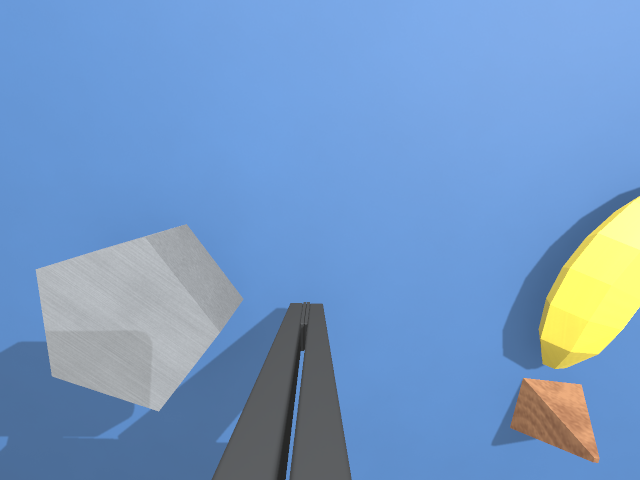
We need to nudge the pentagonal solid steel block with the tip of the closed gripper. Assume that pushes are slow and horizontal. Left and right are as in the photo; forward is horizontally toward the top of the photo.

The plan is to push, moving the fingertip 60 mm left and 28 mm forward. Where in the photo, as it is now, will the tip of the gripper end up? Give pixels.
(186, 261)

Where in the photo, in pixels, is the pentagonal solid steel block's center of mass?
(147, 310)

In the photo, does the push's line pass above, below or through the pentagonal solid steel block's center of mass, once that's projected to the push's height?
Above it

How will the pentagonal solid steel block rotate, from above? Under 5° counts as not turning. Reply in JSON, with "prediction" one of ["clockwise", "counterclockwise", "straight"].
{"prediction": "counterclockwise"}

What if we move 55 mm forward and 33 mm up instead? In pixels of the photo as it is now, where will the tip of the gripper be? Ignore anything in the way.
(299, 215)

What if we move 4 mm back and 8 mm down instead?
(307, 314)
